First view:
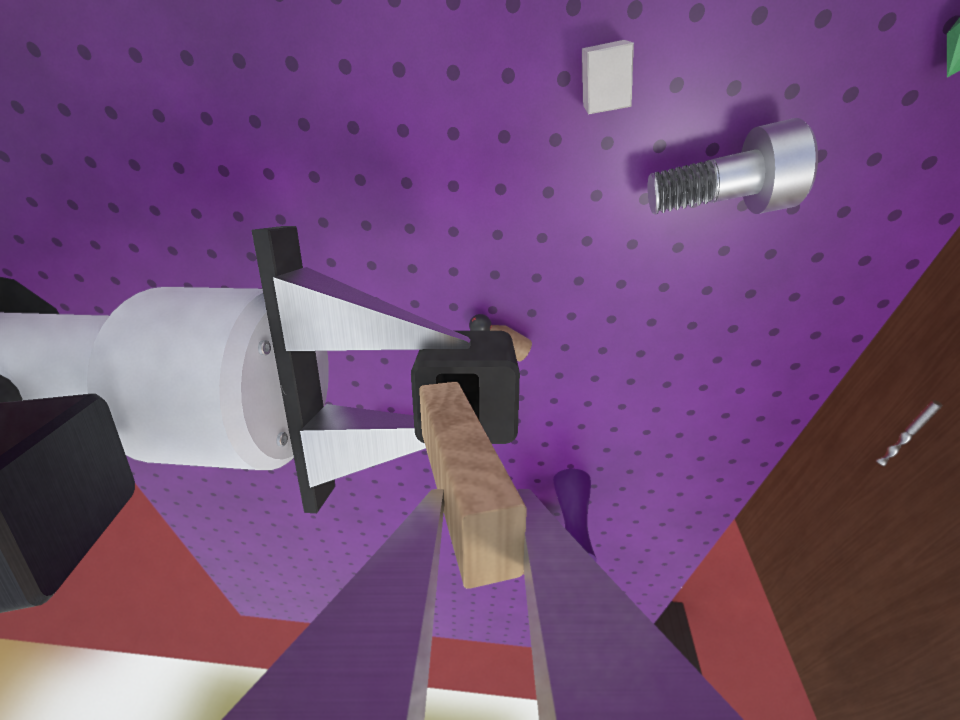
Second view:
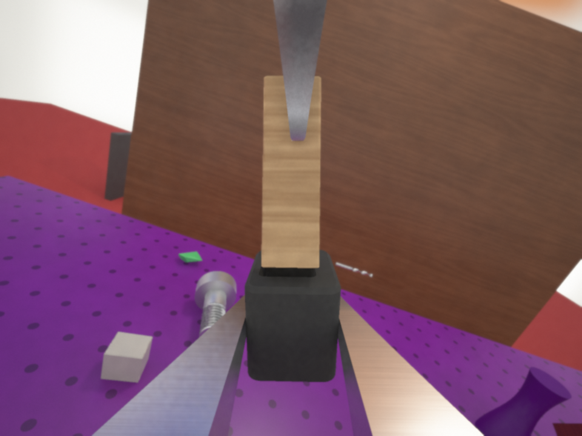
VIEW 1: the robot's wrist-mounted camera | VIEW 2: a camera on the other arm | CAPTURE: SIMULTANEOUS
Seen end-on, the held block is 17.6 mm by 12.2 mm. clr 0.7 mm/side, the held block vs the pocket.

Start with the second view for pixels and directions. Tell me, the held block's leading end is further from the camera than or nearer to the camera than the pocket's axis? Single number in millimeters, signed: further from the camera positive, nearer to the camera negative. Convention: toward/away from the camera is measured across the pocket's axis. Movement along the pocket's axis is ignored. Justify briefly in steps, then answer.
The second view: tip at (290, 264), pocket at (287, 267)
The first view: tip at (440, 409), pocket at (458, 401)
Let g be the gap along the axis, d the offset away from the second view's camera, and s the offset to the right in the second view
s ≈ 0.9 mm
In the second view it looks 1.1 mm out along the axis: 0.91 g + 0.42 d = 1.1
In the first view it looks -5.2 mm across the axis (right is positive): 0.99 d + 0.13 s = -5.2
Solving: g = 3.7 mm, d = -5.4 mm
Answer: -5.4

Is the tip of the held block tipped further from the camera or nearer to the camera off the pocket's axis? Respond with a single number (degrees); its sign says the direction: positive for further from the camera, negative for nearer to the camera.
-15

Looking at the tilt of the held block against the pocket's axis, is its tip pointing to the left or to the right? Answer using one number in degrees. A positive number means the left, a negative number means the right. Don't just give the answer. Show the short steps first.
Tip at (290, 264)
30 mm back along its center line: (291, 172)
If it were straight, that would be at (291, 170)
The difference has a component of 0.3 px to the right
At about 3.21 px/mm, that's 0.3 / 3.21 = 0.1 mm
Its tail end leans asin(0.1 / 30) = 0° that way
Answer: 0

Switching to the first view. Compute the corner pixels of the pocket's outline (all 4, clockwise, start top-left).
(435, 373), (479, 373), (479, 427), (437, 427)

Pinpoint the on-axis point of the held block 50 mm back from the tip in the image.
(483, 518)

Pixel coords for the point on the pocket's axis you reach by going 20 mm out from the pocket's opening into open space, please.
(454, 433)

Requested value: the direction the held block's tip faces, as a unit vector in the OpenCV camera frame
[-0.26, -0.34, 0.90]

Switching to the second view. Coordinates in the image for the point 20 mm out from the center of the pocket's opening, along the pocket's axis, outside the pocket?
(288, 211)

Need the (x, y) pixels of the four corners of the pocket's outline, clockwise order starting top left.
(262, 259), (313, 260), (316, 277), (257, 276)

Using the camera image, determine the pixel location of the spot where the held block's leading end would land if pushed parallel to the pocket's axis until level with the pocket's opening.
(290, 274)

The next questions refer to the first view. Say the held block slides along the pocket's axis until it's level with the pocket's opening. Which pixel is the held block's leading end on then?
(441, 403)
